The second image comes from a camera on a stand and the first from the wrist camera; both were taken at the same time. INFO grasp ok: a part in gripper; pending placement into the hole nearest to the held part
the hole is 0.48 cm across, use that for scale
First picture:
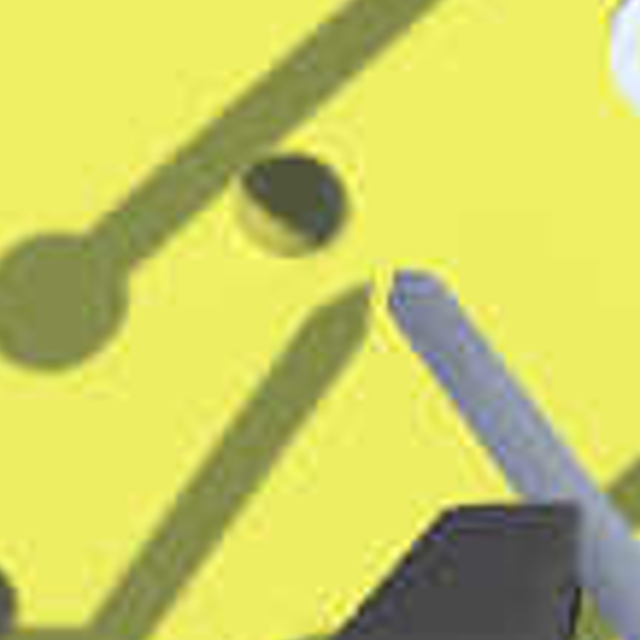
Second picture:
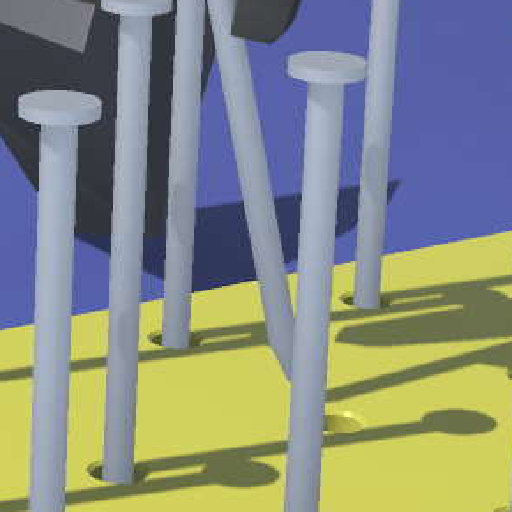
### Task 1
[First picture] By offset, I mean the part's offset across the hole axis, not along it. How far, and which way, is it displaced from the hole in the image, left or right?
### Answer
4.9 mm right

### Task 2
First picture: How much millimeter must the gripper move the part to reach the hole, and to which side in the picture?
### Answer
4.9 mm to the left

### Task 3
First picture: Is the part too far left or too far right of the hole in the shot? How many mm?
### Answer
Right, 4.9 mm

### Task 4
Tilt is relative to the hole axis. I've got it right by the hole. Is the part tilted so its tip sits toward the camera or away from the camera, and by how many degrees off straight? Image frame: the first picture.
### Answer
Tip away from the camera, 2°

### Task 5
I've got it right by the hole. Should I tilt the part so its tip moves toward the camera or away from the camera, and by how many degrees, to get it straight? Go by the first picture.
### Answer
Tip toward the camera, 2°

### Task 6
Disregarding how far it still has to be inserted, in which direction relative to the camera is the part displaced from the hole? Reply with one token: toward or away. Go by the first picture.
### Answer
away

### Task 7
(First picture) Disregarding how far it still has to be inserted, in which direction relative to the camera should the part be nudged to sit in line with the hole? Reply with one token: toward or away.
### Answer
toward

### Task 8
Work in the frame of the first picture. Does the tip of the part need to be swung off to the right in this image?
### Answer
Yes.
